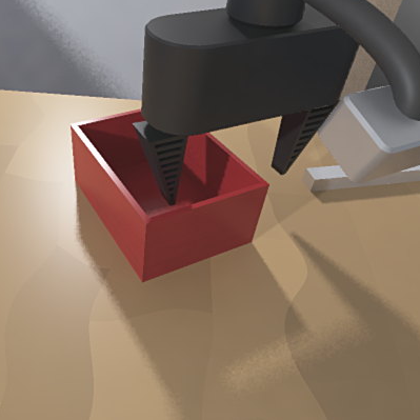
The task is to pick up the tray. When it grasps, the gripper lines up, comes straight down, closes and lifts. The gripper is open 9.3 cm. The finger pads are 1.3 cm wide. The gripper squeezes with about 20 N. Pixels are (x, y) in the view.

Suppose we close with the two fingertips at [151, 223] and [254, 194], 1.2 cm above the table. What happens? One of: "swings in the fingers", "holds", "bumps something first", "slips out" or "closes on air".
holds
